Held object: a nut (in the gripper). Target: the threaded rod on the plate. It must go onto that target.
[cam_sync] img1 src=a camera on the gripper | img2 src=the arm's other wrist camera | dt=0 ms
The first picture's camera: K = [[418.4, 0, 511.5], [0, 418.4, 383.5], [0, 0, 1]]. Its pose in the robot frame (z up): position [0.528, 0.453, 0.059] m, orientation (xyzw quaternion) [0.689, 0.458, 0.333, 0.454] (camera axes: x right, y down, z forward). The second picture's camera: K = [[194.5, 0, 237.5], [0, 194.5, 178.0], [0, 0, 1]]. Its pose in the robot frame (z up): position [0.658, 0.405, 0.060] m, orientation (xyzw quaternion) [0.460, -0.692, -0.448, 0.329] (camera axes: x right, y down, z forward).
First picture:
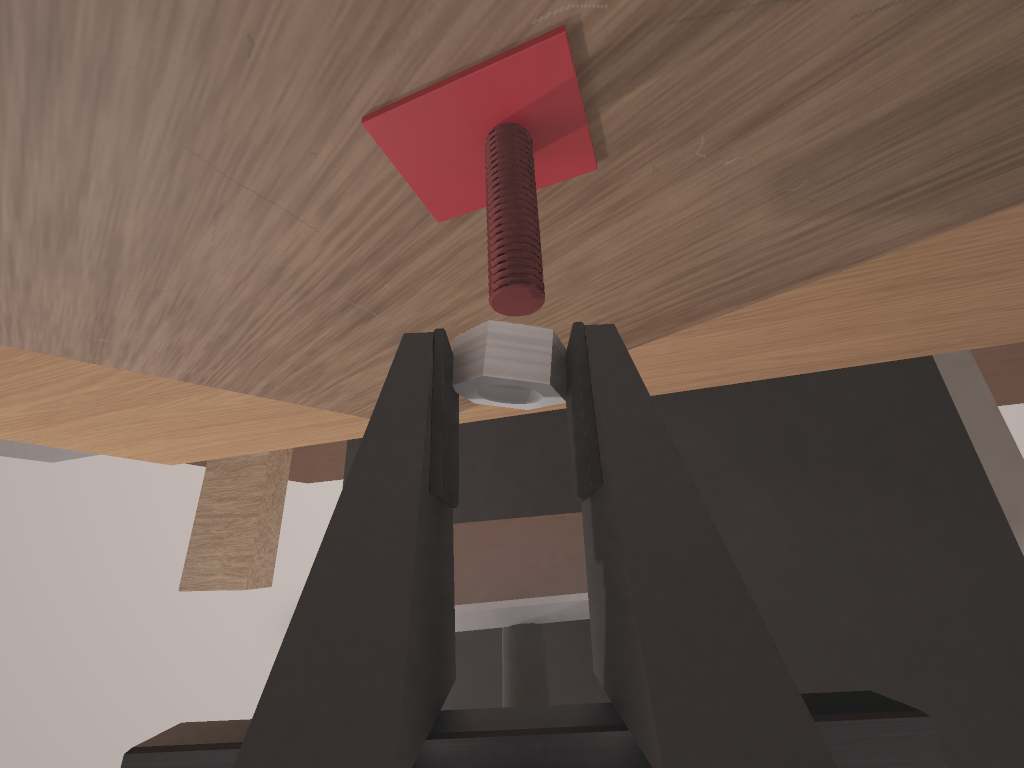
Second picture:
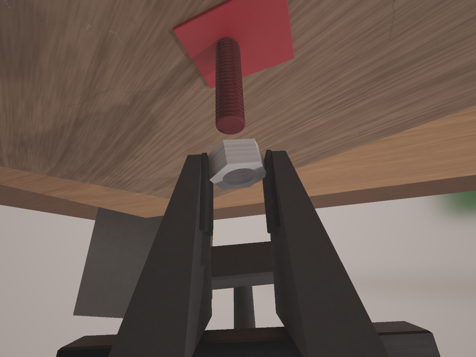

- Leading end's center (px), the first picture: [512, 343]
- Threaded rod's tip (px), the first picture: [517, 303]
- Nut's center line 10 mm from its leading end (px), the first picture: [508, 393]
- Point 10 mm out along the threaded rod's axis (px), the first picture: [519, 346]
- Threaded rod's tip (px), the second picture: [230, 126]
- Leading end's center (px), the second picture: [235, 154]
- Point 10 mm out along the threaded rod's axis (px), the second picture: [231, 148]
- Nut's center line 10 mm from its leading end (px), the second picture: [239, 176]
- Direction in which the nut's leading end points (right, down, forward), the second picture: [-0.17, -0.88, 0.45]
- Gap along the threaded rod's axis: 11.0 mm
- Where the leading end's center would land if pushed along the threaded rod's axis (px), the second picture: [234, 131]
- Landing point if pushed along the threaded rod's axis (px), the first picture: [510, 294]
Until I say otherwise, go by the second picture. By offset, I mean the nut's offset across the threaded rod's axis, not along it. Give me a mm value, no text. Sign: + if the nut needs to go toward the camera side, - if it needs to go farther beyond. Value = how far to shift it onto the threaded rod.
3.1
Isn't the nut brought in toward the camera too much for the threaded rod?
No
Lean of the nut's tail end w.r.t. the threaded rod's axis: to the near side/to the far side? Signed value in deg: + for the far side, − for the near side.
-5
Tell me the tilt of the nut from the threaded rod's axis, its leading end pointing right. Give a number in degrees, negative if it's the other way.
-7
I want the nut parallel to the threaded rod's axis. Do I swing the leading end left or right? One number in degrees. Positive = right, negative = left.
+7
